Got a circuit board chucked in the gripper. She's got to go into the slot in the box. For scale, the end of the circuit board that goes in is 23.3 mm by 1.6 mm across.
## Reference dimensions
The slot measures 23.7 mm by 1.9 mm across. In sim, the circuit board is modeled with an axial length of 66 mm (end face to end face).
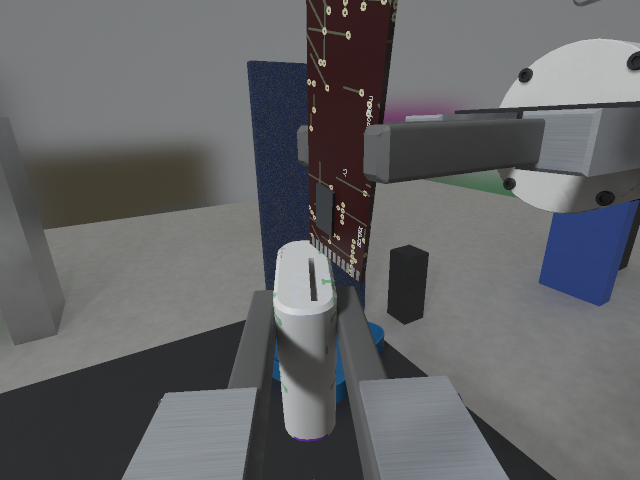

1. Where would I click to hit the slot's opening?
(312, 277)

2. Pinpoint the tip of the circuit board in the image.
(335, 261)

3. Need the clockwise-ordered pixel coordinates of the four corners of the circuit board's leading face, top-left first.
(309, 243), (313, 241), (364, 281), (360, 284)

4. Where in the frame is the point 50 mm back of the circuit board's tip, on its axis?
(343, 85)

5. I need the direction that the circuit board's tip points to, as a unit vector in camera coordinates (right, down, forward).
[-0.01, 0.79, 0.61]

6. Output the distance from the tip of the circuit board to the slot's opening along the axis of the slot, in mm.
5 mm

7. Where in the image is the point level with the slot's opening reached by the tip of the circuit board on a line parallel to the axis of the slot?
(335, 275)

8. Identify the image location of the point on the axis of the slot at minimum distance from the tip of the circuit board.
(312, 262)

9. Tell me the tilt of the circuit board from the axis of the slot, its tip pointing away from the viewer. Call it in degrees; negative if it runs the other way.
10.1

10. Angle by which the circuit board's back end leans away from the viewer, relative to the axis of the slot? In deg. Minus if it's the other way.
-10.1

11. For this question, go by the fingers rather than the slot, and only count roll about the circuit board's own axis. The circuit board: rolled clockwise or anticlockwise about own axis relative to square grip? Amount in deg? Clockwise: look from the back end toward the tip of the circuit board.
anticlockwise, 10.4°

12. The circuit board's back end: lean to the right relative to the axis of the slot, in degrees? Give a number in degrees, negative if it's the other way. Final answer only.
1.2

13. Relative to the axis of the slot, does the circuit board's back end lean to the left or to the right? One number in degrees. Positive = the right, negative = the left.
1.2

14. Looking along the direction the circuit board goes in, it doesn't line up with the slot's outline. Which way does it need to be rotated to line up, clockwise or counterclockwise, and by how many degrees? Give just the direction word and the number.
clockwise 35.3

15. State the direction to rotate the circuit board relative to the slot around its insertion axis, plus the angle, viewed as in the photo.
clockwise, 35.3°

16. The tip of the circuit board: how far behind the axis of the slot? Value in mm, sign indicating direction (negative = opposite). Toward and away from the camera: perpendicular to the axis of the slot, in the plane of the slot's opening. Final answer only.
1

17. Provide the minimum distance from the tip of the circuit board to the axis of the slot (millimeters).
7 mm
